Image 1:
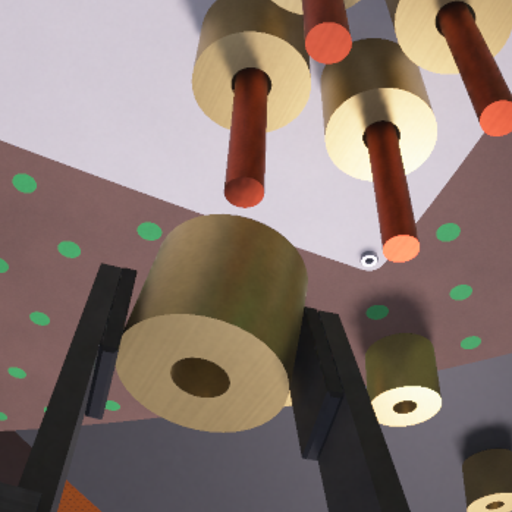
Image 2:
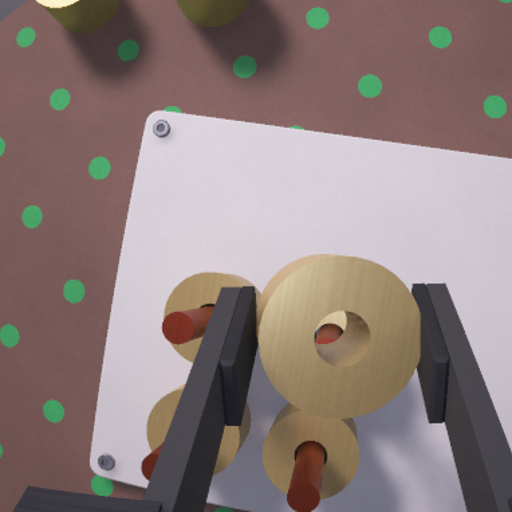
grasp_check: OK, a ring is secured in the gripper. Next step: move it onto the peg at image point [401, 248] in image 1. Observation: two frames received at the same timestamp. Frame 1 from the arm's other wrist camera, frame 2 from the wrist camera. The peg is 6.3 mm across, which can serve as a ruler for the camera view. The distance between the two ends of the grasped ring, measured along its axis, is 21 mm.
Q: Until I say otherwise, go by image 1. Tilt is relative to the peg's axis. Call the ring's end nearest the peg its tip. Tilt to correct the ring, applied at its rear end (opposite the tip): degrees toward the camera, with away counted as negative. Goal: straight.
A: -6.3°
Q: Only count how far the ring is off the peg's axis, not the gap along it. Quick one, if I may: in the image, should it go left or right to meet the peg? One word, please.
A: right
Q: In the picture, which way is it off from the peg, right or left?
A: left
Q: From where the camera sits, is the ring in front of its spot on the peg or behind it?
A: in front
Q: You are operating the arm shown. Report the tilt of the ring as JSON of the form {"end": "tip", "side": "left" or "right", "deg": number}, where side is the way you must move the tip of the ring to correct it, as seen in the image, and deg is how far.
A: {"end": "tip", "side": "left", "deg": 6.7}
